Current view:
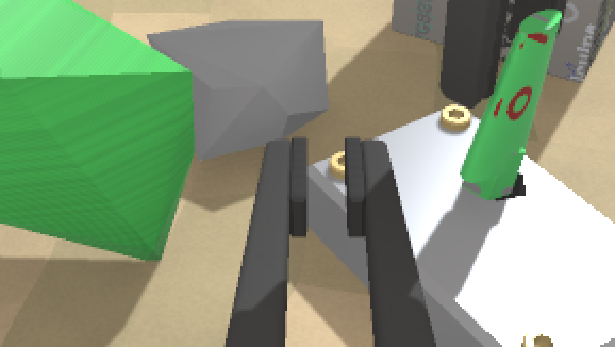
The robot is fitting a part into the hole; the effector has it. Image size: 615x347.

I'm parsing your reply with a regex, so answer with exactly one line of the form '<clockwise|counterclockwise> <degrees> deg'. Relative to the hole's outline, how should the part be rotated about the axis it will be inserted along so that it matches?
clockwise 19 deg

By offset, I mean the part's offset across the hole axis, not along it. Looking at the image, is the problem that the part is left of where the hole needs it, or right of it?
It's left of it.

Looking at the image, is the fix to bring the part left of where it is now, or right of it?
The fix is to bring it right.

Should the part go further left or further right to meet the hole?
right

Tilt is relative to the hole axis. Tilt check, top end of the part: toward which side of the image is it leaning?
Right

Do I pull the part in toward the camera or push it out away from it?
Push it out away from the camera, 2.4 mm.

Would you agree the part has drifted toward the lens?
Yes

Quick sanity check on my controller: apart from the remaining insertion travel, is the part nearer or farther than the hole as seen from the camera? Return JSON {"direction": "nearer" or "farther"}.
{"direction": "nearer"}

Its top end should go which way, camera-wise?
Toward the camera.

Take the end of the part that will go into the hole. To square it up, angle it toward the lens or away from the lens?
Away from the lens

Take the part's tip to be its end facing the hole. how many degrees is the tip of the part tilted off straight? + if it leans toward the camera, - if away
+7°
